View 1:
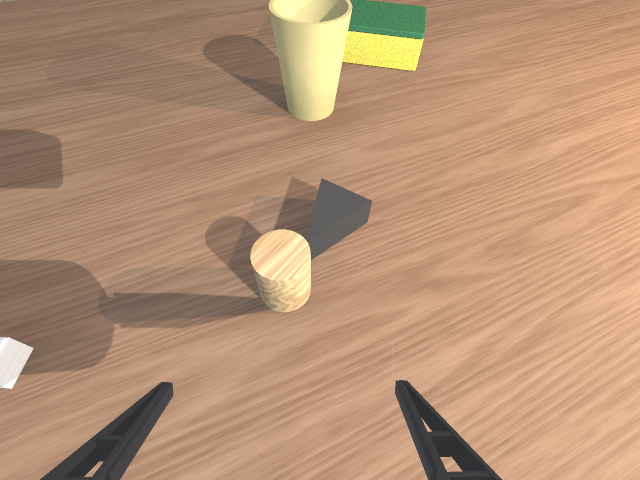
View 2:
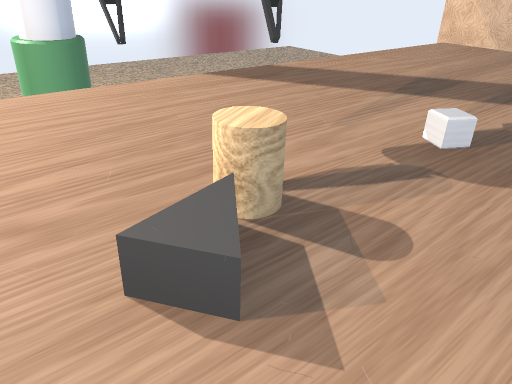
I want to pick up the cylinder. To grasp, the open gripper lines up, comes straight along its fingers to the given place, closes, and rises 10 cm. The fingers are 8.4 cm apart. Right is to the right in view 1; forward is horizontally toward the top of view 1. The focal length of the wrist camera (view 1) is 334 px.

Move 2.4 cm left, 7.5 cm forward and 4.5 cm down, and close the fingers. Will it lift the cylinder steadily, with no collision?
Yes

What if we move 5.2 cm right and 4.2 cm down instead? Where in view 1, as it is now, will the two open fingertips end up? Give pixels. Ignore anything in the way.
(312, 406) and (484, 404)

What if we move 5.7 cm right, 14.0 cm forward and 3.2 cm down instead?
(320, 181) and (440, 181)

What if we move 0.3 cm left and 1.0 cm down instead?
(173, 393) and (381, 391)
